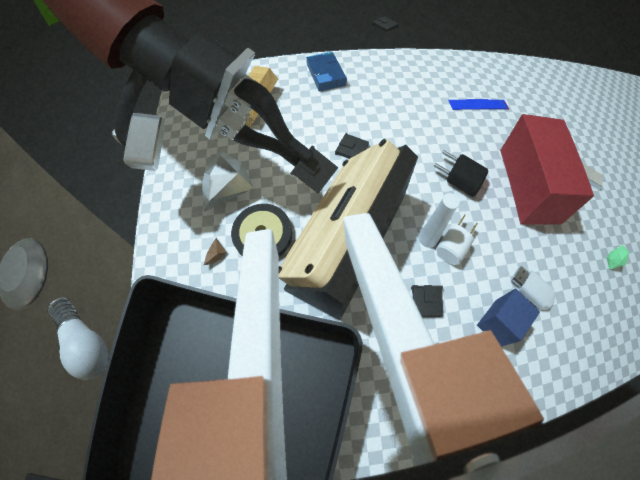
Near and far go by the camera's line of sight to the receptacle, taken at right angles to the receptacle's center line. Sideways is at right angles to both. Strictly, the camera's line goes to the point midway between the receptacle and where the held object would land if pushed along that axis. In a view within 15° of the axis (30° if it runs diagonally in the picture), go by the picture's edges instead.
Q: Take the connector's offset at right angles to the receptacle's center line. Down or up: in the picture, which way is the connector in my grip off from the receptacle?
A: up

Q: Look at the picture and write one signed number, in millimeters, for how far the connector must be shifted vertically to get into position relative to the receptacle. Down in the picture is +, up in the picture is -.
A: +6 mm

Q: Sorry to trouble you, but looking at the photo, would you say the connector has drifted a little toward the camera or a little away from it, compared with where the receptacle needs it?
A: away
